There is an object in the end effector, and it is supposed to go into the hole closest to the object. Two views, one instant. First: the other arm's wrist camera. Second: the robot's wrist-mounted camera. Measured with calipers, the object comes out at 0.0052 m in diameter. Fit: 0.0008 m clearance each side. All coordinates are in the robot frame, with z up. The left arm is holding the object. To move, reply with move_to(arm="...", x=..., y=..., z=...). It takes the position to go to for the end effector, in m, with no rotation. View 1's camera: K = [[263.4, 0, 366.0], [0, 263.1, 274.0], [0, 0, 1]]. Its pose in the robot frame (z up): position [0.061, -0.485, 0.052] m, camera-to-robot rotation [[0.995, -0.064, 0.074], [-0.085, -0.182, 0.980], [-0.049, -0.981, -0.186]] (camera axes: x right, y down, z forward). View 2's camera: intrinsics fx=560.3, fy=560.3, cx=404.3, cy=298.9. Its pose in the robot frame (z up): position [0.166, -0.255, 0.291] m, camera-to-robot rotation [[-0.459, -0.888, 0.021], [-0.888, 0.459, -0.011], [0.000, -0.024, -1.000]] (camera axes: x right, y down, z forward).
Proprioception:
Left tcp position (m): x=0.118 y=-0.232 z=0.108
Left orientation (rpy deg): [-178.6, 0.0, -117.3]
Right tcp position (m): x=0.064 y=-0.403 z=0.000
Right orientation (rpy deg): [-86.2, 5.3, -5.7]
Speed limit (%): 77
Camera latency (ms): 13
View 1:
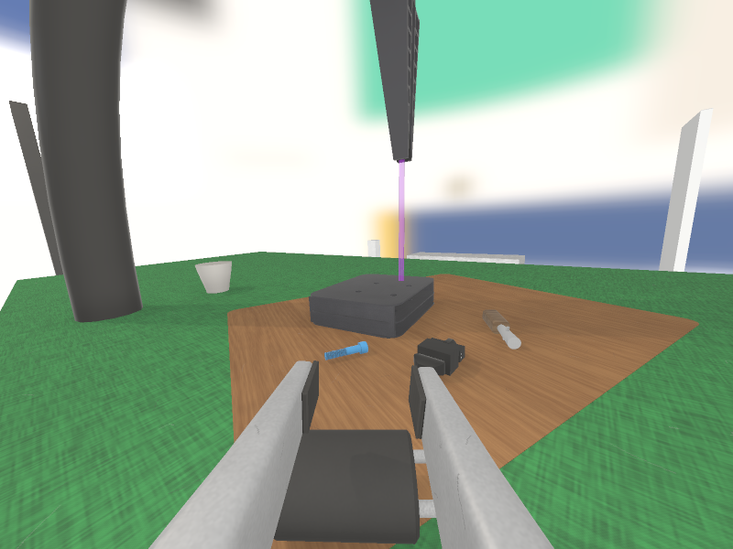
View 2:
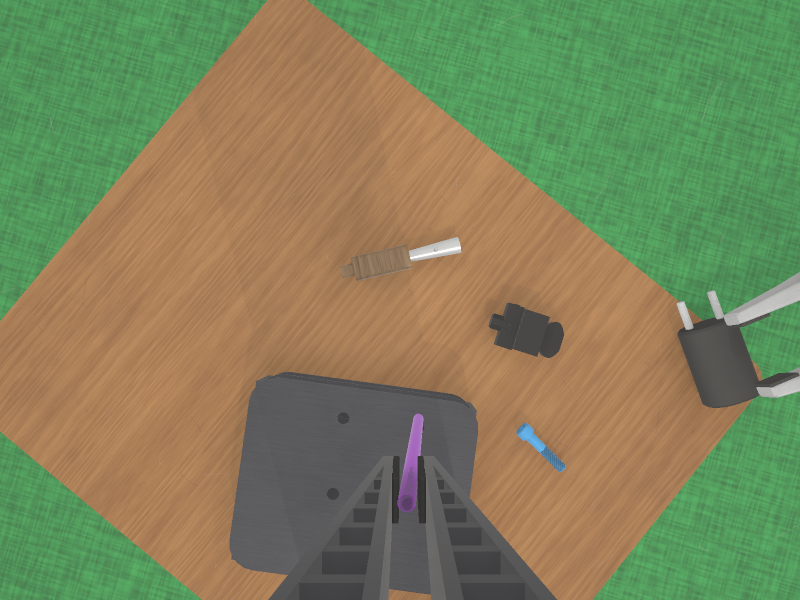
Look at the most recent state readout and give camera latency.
13 ms

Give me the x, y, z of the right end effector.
x=0.064 y=-0.403 z=0.000
